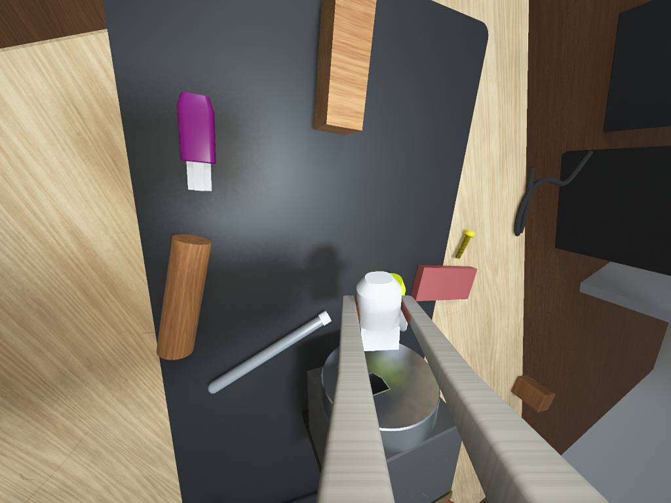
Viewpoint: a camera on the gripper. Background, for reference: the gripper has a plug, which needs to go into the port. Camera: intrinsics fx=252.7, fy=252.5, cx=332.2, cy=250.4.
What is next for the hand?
Swing the plug's tail end 2° right and 7° away from the camera, pivoting on its tip. Turn it 22° counterclockwise, as seen from its tail end. Move the plug 4 mm left and 3 mm away from the camera. Then guide it straight in.

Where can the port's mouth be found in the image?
(368, 384)

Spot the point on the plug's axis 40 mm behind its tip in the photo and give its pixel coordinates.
(378, 281)

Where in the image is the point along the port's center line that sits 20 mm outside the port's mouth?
(370, 359)

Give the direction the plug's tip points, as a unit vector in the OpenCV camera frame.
[0.06, 0.90, 0.42]

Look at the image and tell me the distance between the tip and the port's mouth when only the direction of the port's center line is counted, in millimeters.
37 mm

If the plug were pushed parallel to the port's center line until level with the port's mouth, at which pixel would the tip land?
(374, 390)
